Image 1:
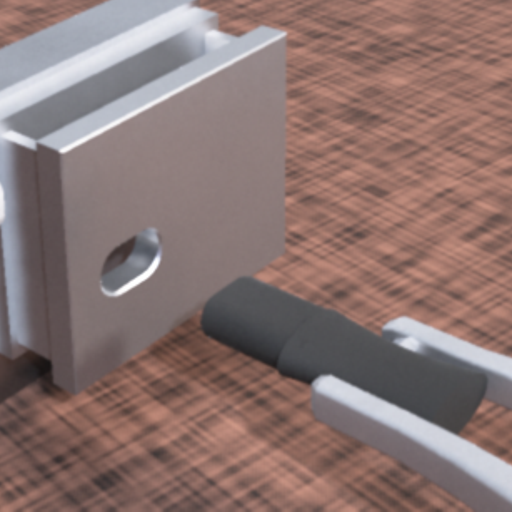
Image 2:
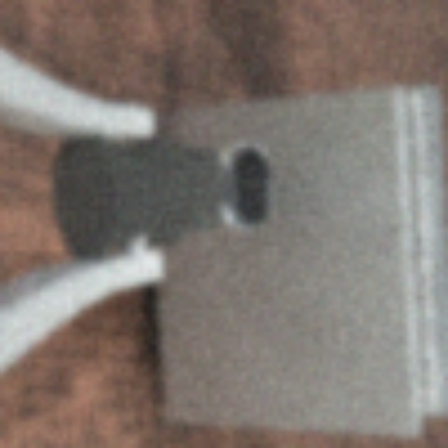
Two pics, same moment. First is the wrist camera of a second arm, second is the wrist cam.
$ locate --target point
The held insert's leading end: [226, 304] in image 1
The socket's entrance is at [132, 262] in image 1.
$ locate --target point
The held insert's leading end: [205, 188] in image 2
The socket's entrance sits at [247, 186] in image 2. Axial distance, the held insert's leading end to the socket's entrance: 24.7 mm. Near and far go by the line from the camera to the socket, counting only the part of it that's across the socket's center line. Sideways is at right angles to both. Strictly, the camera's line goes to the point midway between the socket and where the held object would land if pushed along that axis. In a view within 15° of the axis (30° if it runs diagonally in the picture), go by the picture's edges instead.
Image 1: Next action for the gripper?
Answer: It's lined up and straight, so guide it straight in.
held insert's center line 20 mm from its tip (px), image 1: [312, 343]
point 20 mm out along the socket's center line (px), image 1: [207, 296]
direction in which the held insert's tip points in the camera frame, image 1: [-0.67, -0.24, 0.70]
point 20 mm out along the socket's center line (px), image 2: [214, 188]
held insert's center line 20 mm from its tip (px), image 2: [163, 191]
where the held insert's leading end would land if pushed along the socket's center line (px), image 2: [247, 186]
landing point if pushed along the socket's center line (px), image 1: [132, 262]
